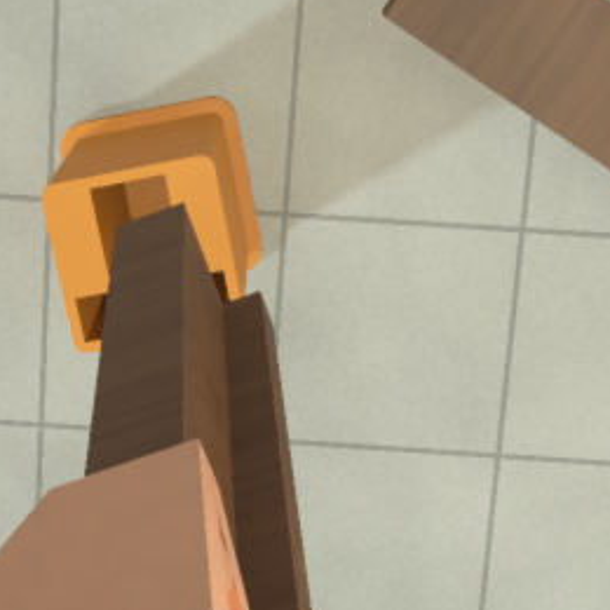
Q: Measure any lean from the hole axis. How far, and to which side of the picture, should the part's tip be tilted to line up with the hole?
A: 2.6° to the right
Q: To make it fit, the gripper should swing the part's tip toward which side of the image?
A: Right
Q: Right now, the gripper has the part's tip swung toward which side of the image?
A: Left
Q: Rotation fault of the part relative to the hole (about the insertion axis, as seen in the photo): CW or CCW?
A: CCW
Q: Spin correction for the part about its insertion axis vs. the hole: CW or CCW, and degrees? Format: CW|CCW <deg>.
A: CW 8.5
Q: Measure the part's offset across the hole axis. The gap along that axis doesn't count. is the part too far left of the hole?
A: no
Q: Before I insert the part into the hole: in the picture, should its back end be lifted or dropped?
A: Lifted
